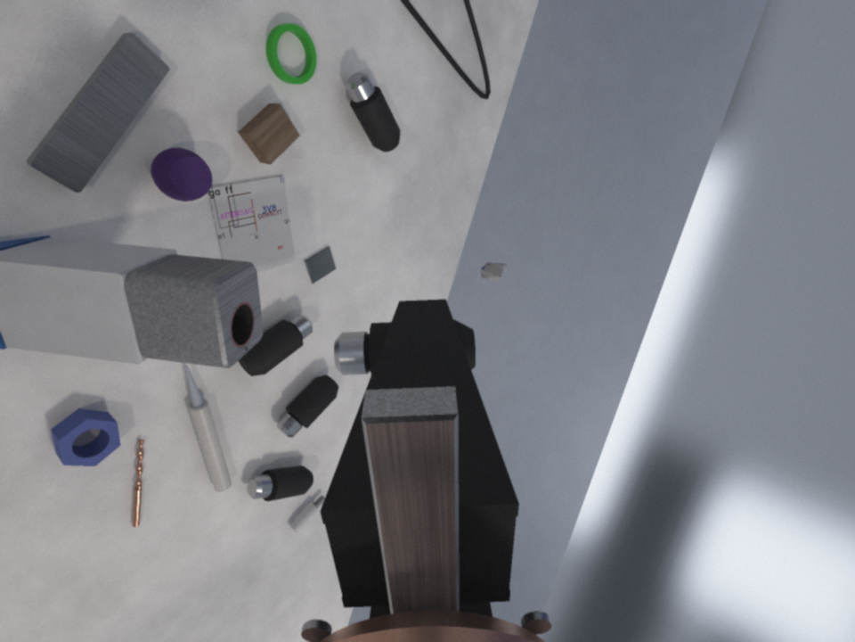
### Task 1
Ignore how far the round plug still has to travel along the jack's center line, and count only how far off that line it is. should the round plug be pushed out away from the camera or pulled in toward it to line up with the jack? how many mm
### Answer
pushed out away from the camera, 10.3 mm
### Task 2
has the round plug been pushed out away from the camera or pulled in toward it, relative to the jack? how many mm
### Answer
pulled in toward the camera, 10.3 mm
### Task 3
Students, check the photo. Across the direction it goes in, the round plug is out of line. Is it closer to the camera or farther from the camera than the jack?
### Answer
Closer
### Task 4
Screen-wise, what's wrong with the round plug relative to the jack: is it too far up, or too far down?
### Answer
It's too far down on the screen.
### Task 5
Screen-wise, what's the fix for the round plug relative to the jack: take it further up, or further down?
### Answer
Take it further up on the screen.
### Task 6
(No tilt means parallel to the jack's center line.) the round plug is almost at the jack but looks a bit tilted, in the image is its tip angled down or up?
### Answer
its tip is angled down.
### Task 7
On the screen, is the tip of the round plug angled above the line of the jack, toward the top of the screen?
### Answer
No
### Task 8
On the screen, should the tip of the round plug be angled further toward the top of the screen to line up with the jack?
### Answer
Yes
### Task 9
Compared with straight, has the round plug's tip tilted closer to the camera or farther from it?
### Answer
Closer to the camera.
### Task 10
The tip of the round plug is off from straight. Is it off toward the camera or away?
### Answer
toward
